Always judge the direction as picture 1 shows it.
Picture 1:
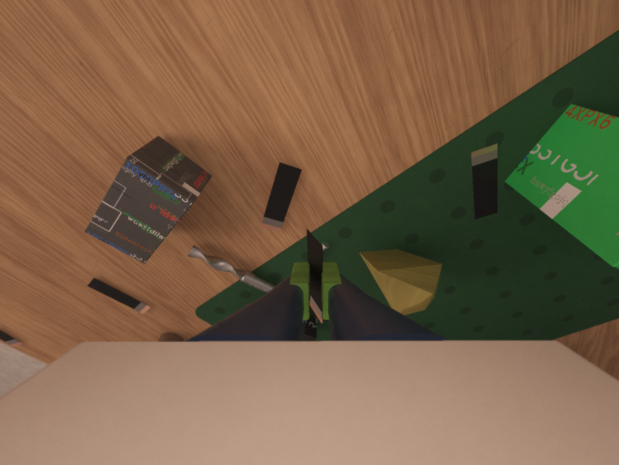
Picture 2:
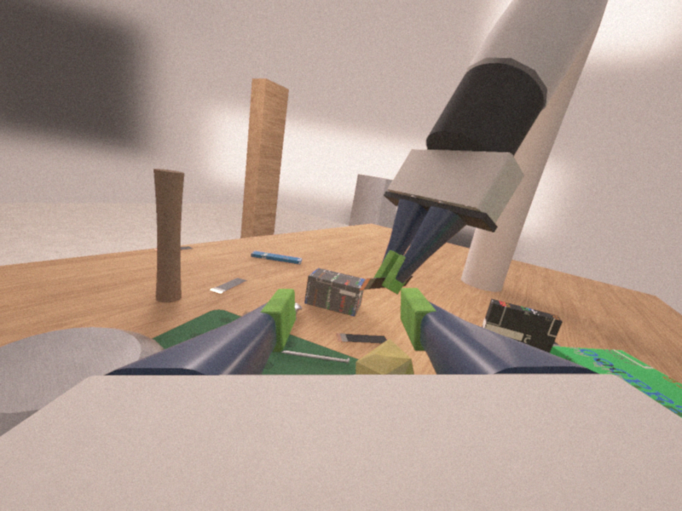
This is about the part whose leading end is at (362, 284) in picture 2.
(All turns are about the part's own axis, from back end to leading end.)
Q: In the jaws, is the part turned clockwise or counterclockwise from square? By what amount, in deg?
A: 27° counterclockwise
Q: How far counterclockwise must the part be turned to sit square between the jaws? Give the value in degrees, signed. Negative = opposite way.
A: -27
